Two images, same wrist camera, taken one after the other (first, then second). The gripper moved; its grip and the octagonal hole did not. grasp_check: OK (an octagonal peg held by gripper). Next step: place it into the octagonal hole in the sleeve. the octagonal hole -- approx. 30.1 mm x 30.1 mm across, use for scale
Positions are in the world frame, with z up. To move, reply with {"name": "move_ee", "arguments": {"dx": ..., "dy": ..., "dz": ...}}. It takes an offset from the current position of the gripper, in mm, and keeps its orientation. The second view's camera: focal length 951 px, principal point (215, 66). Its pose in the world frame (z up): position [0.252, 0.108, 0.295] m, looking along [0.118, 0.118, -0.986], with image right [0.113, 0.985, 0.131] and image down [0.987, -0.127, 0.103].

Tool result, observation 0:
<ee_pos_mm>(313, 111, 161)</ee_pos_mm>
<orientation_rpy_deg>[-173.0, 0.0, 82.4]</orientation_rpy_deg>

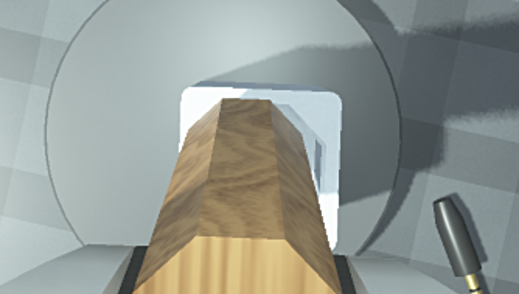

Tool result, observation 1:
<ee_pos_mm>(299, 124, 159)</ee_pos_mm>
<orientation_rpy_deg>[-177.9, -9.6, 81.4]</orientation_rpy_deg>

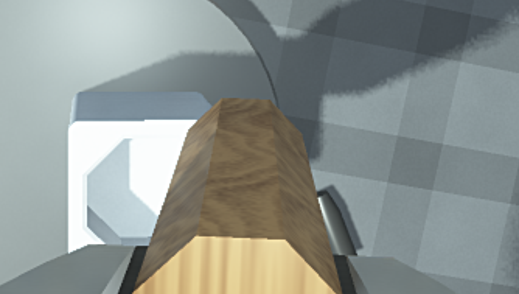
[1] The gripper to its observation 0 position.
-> {"name": "move_ee", "arguments": {"dx": 14, "dy": -13, "dz": 2}}
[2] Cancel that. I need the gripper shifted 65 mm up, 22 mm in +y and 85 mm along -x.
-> {"name": "move_ee", "arguments": {"dx": -85, "dy": 22, "dz": 65}}
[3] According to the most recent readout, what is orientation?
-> [-177.9, -9.6, 81.4]
